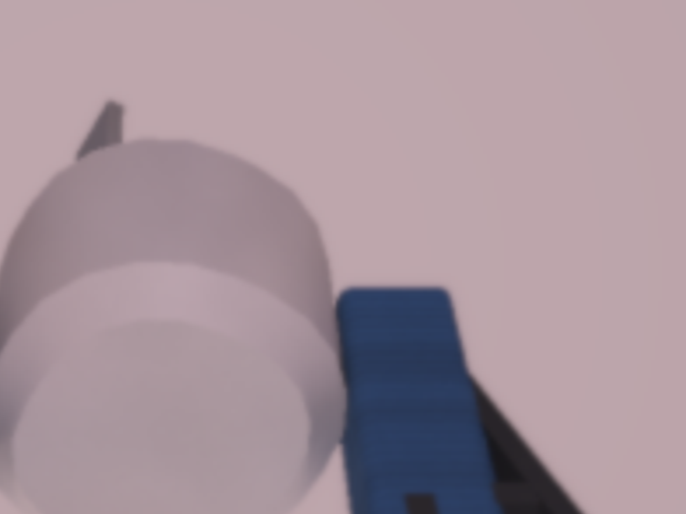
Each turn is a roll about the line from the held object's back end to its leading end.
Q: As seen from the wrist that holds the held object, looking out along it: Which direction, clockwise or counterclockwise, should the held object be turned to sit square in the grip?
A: counterclockwise

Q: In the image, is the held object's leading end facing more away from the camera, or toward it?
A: away
